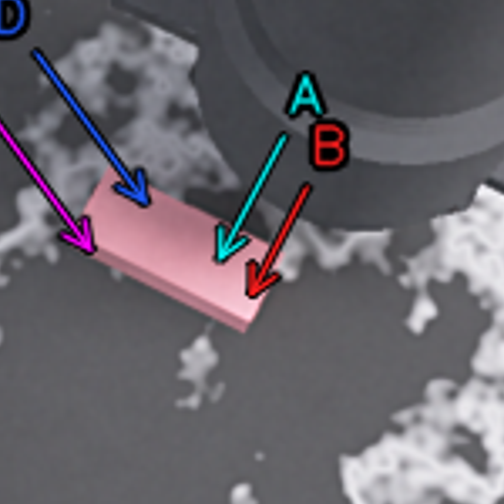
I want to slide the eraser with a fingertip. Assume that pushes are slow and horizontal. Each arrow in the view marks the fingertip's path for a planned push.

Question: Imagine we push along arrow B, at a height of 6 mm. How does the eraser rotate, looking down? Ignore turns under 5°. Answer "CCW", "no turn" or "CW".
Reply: CW

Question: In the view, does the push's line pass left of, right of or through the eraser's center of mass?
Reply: Right of it

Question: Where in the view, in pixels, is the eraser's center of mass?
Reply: [177, 250]

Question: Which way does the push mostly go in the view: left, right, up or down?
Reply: down
